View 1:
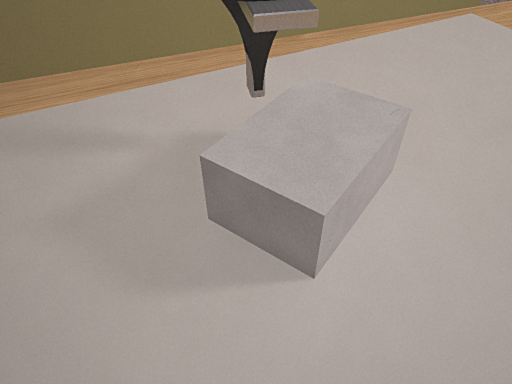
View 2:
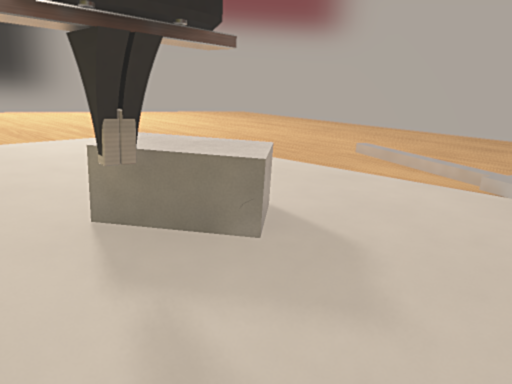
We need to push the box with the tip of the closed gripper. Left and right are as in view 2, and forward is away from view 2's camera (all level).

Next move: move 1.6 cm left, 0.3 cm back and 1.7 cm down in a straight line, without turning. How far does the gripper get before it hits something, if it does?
All the way
